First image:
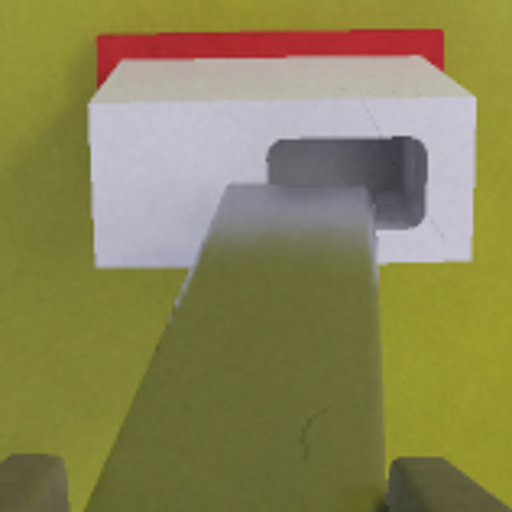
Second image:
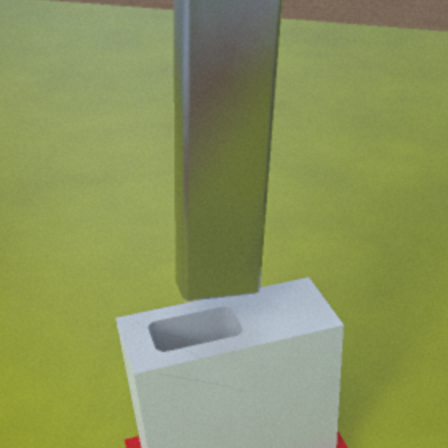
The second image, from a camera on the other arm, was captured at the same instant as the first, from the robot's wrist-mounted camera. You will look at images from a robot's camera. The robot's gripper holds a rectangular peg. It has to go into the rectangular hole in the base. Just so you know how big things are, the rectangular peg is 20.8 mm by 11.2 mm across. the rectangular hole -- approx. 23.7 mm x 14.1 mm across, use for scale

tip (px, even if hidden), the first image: (298, 221)
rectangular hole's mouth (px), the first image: (347, 184)
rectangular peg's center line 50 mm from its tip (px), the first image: (272, 369)
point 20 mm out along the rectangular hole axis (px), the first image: (362, 220)
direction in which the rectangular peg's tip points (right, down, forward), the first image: [0.13, -0.21, 0.97]
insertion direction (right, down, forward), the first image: [0.02, -0.19, 0.98]
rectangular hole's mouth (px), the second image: (195, 328)
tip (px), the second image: (217, 288)
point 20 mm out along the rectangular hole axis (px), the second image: (188, 264)
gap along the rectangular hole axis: 9 mm
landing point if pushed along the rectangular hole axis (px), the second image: (219, 316)
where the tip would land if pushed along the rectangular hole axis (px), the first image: (295, 205)
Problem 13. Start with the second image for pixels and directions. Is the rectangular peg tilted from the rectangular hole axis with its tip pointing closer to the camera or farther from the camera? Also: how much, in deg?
closer, 2.8 degrees
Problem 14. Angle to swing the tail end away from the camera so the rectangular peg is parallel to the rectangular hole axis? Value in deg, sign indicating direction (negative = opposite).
-2.8
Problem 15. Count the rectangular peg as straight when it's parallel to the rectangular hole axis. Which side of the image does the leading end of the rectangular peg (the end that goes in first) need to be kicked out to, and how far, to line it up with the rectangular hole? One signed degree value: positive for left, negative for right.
-5.7°
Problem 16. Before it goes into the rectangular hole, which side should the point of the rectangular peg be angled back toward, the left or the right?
It should be angled back toward the right.
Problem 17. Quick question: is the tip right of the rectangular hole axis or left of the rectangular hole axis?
right
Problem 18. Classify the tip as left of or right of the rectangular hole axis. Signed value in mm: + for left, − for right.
-7
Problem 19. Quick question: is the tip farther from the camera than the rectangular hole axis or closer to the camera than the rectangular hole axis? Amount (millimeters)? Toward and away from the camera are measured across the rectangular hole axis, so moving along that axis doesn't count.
farther, 5 mm
